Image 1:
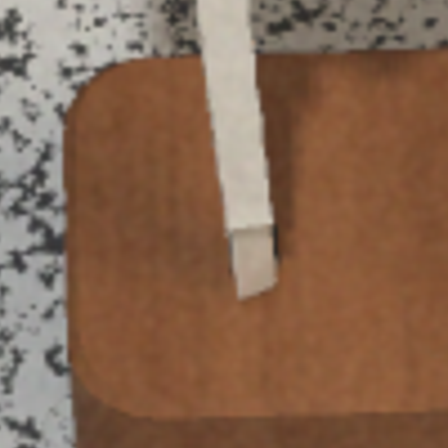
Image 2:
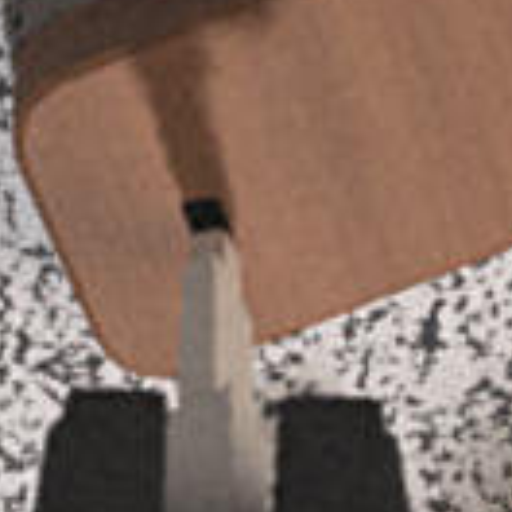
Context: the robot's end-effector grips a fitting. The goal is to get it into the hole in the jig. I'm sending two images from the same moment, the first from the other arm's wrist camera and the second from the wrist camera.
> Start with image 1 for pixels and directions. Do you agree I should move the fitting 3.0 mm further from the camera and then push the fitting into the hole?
No. Swing the fitting's rear end 5 degrees to the right and 2 degrees nearer to the camera, pivoting on its tip. Twist it 6 degrees clockwise, as seen from its rear end. Then make that move, and guide it straight in.
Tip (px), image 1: (253, 269)
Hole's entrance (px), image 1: (253, 246)
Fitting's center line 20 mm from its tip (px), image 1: (236, 127)
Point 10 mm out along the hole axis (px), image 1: (255, 180)
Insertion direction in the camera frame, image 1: [0.00, 0.42, 0.91]
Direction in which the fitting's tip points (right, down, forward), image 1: [0.08, 0.46, 0.89]
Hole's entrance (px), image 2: (207, 223)
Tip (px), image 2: (217, 251)
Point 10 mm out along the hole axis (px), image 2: (216, 257)
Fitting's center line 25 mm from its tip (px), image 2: (217, 344)
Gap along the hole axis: 1.0 mm
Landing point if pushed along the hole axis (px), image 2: (216, 248)
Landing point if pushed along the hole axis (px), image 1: (253, 275)
